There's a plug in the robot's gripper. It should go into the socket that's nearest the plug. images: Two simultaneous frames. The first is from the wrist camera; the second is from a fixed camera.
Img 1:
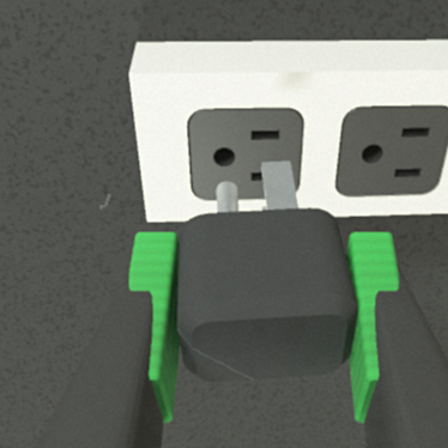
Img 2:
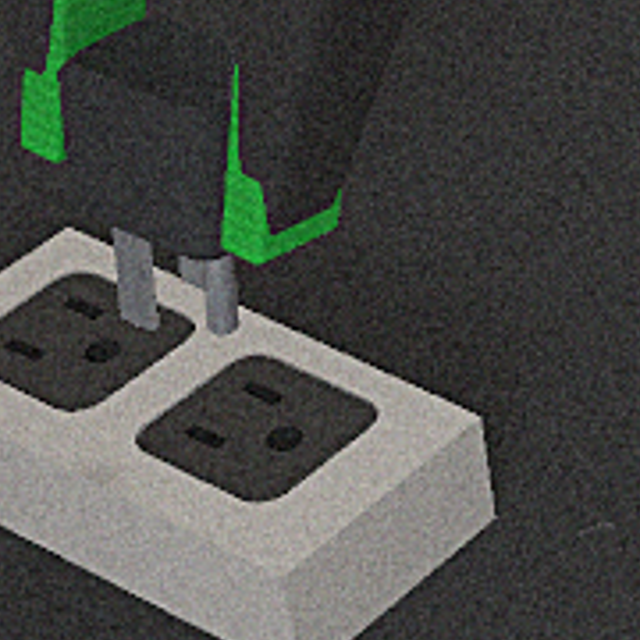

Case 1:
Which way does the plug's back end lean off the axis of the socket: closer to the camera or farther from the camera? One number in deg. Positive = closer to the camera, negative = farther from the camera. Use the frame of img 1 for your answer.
-6

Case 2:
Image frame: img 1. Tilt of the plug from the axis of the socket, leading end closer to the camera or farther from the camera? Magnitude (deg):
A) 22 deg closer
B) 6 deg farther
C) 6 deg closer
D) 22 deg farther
C
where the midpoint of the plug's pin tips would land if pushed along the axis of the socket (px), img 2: (221, 453)
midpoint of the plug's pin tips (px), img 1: (252, 187)
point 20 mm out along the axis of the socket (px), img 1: (250, 197)
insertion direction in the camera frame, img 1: [-0.08, -0.62, 0.78]
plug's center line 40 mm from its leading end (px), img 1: (267, 327)

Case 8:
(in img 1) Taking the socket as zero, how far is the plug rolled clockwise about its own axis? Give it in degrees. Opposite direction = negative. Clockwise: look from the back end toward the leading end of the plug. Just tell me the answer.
-2
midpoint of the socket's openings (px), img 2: (257, 425)
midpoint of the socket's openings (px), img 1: (246, 156)
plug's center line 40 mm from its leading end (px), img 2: (175, 89)
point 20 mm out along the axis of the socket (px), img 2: (238, 327)

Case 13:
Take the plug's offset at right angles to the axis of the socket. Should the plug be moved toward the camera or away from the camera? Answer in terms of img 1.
away from the camera
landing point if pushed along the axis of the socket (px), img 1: (245, 130)
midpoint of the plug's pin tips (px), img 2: (194, 316)
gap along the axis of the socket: 27.5 mm
